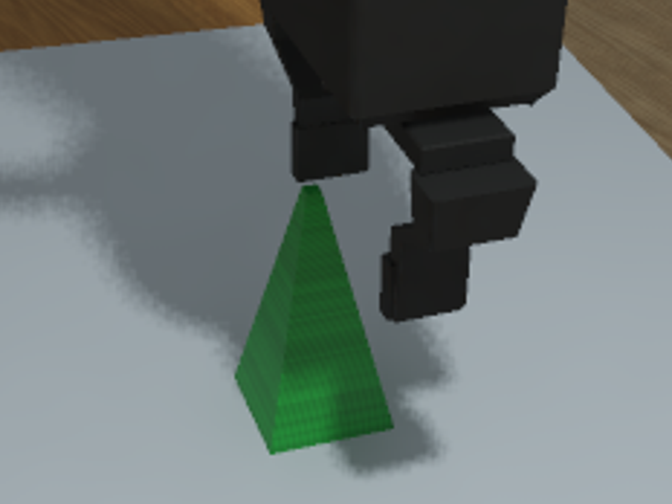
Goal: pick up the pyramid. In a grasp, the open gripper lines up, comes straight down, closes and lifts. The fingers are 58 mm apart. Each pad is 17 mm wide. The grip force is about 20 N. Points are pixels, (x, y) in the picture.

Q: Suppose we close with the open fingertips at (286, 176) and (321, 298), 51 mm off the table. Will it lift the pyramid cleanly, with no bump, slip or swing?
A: Yes
